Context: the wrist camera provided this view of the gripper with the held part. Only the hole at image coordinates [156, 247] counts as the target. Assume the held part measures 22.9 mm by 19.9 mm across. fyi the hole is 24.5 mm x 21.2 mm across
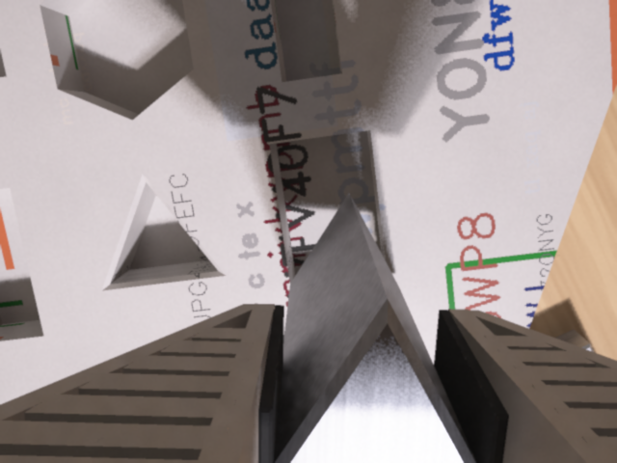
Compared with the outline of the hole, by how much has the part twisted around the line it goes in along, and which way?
Clockwise, 9.4°.
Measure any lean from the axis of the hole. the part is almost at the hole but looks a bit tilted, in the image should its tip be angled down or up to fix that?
its tip should be angled down.
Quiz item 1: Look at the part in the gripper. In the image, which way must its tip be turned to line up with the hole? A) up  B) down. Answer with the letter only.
B
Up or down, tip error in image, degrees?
Up 2.4°
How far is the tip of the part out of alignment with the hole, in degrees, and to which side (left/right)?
2.1 degrees, left
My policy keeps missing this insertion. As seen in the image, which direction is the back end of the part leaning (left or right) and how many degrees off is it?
Right, 2.1 degrees
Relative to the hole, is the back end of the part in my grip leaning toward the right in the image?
Yes
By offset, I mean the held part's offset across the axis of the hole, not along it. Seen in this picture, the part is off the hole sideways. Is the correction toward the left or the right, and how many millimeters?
Toward the left, 40.7 mm
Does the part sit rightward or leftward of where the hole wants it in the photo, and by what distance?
Rightward, 40.7 mm
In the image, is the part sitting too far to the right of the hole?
Yes
